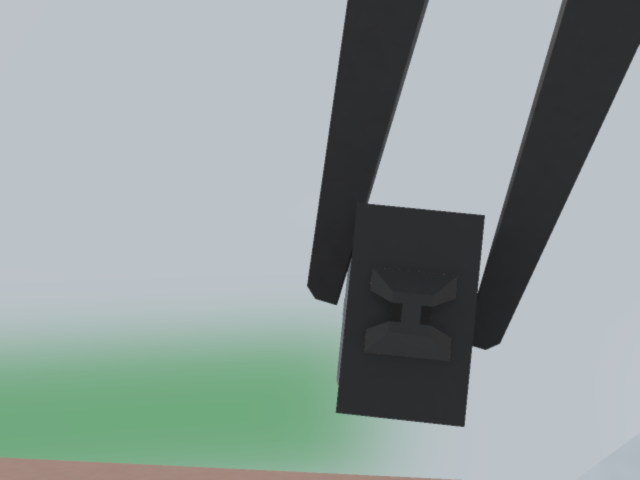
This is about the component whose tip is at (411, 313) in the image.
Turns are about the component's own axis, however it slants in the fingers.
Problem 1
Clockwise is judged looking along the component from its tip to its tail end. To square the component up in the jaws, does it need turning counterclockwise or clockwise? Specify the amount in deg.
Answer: Clockwise, 10.7°
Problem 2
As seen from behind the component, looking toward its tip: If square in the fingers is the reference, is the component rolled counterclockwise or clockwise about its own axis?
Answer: Clockwise
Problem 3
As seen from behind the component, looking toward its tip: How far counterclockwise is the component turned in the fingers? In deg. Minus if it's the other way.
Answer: -10.7
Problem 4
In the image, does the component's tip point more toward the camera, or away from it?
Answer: Toward
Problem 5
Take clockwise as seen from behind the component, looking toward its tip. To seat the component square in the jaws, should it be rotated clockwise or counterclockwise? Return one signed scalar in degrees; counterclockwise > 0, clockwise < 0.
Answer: 10.7
